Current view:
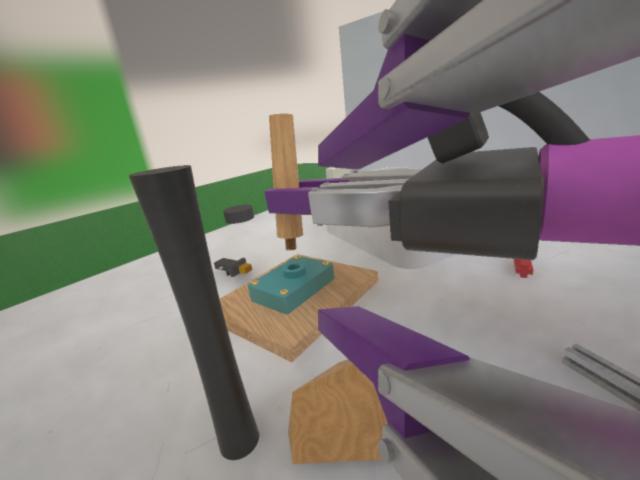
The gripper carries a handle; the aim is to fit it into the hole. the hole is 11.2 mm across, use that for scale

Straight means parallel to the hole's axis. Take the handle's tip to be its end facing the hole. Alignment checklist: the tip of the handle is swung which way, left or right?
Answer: left

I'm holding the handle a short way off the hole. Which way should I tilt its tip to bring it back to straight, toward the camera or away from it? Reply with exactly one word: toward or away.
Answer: away
